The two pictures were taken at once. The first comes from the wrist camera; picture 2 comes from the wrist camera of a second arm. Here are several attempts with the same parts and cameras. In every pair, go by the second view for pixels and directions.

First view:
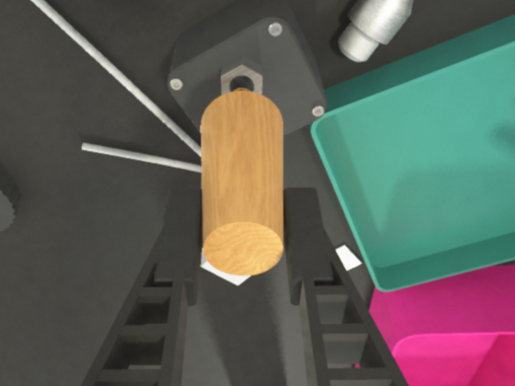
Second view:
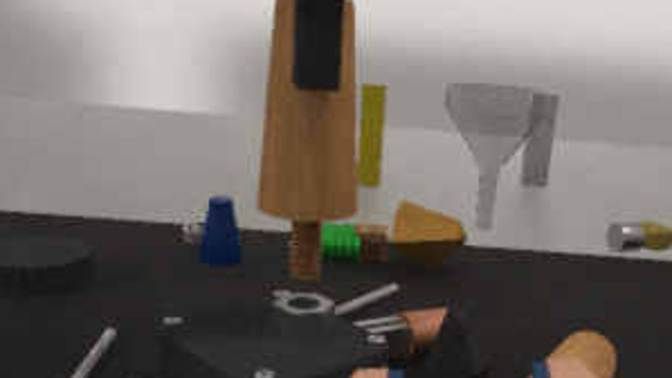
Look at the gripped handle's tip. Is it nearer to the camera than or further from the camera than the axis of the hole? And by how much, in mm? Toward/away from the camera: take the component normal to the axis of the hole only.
0.0 mm
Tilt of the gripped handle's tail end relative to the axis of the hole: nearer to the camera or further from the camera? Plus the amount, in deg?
0 degrees

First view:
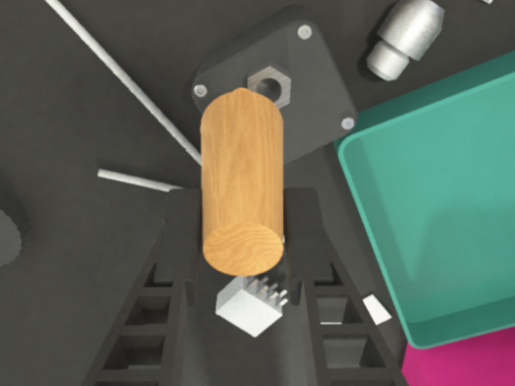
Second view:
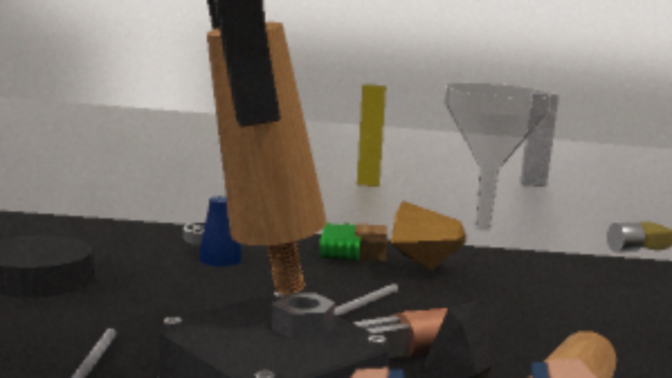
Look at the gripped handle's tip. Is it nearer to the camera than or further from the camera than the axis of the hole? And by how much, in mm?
further, 10.1 mm
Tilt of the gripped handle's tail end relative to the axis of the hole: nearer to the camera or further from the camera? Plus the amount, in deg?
nearer, 4 degrees
